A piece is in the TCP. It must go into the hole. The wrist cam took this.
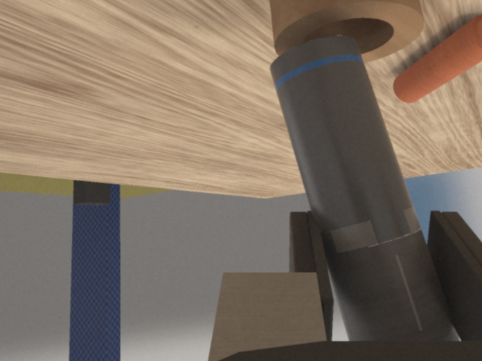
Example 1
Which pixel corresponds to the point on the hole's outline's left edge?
[302, 47]
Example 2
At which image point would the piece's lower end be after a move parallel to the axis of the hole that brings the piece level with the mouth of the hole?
[310, 38]
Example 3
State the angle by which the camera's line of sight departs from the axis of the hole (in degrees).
66 deg
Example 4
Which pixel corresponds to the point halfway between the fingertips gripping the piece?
[371, 240]
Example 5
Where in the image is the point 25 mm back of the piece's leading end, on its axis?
[345, 158]
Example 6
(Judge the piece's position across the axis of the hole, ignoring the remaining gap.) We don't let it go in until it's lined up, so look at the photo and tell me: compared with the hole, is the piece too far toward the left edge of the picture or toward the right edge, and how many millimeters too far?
Toward the left edge, 8.6 mm
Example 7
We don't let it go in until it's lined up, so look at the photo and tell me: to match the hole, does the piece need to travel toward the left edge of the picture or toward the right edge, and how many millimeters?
Toward the right edge, 8.6 mm
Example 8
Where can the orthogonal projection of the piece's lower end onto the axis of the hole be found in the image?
[350, 56]
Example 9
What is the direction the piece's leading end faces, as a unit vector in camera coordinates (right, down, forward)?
[-0.27, -0.94, 0.23]
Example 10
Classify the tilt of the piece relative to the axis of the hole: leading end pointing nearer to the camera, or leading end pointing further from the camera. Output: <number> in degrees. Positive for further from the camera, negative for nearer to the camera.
-4
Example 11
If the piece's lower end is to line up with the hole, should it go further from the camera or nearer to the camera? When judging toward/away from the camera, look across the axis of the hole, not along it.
further
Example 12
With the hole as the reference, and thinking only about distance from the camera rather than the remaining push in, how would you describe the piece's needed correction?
Further from the camera
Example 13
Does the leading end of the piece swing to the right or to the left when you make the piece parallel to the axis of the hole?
right
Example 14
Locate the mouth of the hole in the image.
[347, 39]
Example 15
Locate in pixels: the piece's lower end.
[312, 55]
